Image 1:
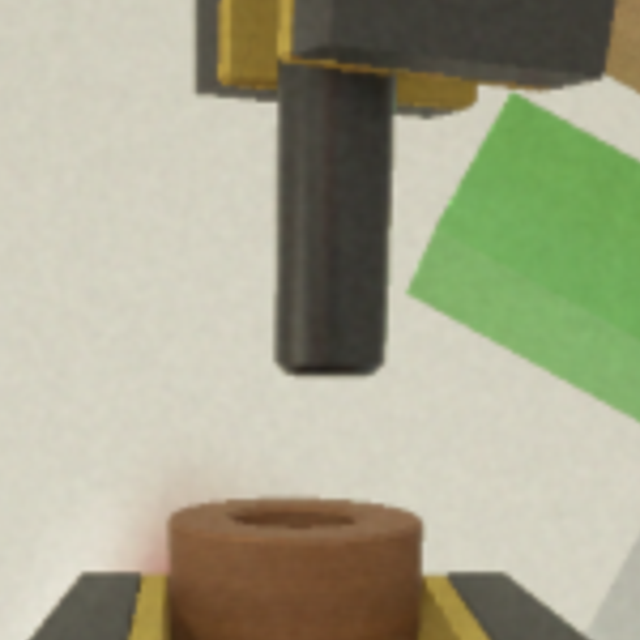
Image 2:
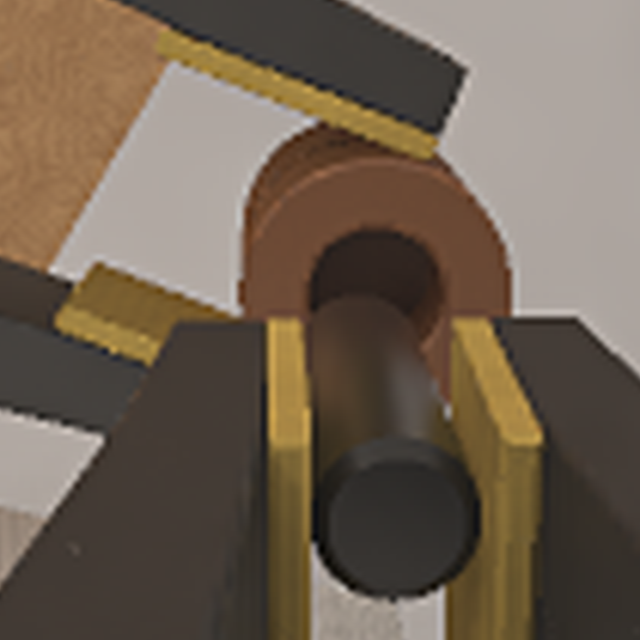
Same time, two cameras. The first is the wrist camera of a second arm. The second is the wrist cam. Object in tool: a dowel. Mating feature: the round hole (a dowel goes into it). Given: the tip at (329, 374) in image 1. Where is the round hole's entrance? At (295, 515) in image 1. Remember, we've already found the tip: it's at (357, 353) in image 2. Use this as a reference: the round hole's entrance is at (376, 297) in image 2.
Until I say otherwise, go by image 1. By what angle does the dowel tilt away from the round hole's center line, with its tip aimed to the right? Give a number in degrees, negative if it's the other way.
0
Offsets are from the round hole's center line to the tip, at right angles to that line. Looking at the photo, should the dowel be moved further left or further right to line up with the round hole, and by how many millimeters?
Further left, 2.6 mm
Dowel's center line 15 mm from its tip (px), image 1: (334, 181)
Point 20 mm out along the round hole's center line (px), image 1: (299, 273)
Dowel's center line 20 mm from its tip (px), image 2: (373, 422)
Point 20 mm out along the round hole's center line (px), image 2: (393, 352)
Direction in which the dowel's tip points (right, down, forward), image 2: [0.01, -0.27, 0.96]
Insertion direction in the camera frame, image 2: [0.01, -0.27, 0.96]
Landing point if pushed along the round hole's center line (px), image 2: (350, 321)
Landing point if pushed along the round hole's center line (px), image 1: (325, 518)
